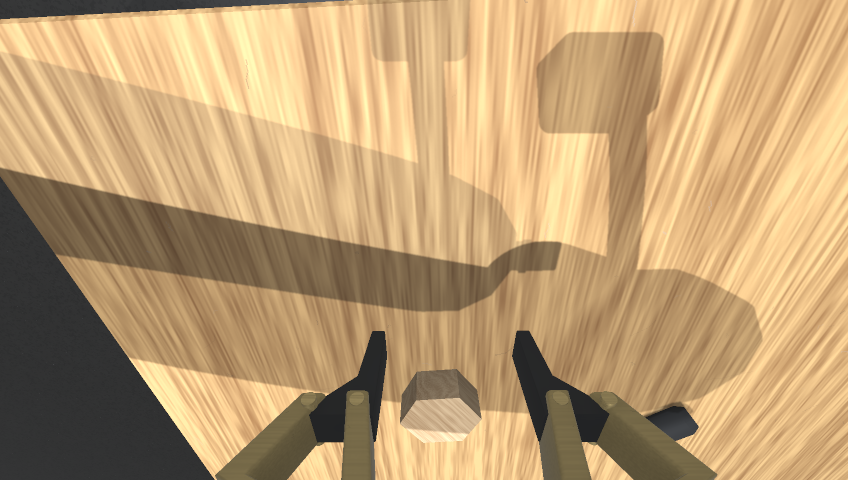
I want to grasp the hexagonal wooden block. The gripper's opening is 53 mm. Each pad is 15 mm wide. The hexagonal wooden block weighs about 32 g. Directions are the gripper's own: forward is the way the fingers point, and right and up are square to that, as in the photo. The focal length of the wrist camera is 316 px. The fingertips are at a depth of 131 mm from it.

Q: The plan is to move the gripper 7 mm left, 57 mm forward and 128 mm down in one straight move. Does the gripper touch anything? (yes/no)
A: yes

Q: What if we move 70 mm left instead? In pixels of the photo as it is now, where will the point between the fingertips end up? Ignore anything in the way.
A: (282, 344)
